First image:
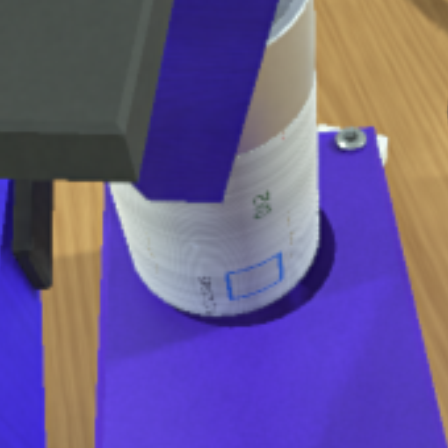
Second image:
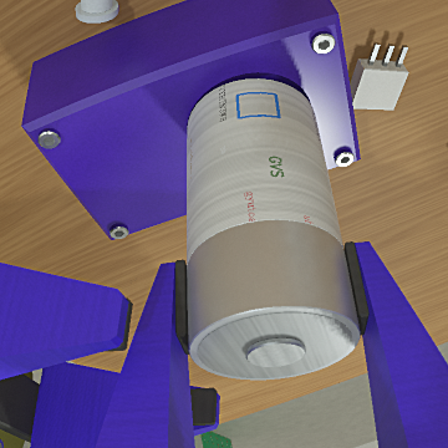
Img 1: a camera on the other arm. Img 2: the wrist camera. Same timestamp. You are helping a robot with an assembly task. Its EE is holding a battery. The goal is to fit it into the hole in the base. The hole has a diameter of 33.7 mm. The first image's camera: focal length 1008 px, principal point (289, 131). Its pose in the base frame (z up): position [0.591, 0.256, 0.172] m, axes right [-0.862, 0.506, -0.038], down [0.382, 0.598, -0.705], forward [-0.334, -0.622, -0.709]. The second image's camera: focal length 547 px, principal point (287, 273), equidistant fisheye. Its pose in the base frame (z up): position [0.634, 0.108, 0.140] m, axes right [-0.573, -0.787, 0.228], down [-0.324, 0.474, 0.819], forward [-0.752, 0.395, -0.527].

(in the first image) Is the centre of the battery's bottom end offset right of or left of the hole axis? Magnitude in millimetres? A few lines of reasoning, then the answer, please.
Tip at (224, 231), hole at (240, 247)
Gap along the axis ≈ 4.5 mm
Pushed straight in, it lands at (226, 247)
Its miss has a component of 14.1 px left
Scale that way ≈ 5.65 px/mm
Offset = 14.1 / 5.65 = 2.5 mm
=> 2.5 mm left
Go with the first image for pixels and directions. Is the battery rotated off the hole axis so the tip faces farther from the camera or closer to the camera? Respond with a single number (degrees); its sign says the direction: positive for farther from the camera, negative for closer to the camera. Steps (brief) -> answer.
If it were straight, the battery would be seen about 40° from end-on
It's seen about 33° from end-on
Its back end leans 40 - 33 = 7° closer to the camera, so its tip points farther from the camera
=> 7
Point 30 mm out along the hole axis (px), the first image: (226, 127)
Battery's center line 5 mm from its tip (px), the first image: (222, 215)
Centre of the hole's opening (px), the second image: (250, 124)
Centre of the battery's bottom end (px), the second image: (252, 128)
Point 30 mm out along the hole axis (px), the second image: (274, 208)
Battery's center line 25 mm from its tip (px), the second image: (259, 203)
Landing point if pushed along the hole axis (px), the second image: (248, 117)
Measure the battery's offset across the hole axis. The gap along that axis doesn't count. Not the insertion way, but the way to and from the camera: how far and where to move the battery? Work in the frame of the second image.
2.5 mm farther from the camera
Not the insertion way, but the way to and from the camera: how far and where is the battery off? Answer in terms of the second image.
2.5 mm too close to the camera
